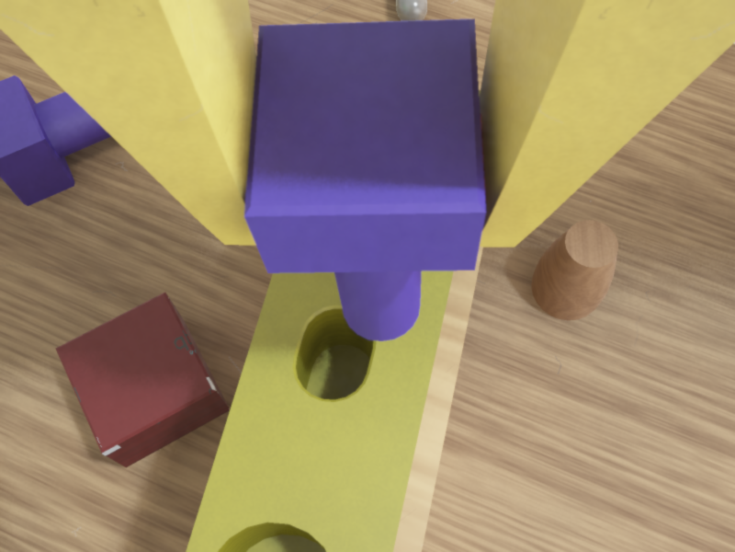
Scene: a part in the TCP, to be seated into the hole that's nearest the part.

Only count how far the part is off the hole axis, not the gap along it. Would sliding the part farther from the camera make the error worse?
Yes
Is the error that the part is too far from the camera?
Yes
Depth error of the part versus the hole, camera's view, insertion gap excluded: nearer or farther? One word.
farther
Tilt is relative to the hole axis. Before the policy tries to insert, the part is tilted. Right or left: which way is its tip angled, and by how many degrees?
Right, 2 degrees
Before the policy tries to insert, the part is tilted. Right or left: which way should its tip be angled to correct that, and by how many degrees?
Left, 2 degrees
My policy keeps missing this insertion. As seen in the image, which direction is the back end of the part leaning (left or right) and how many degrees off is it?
Left, 2 degrees
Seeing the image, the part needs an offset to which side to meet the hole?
The left
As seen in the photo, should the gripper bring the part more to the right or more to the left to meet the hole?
It should bring it more to the left.
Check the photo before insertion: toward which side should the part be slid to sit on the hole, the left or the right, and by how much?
The left, 11.8 mm
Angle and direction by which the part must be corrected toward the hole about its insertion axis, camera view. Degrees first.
13° clockwise
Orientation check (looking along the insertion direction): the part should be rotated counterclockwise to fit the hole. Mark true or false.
False
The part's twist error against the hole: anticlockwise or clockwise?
The twist error is anticlockwise.
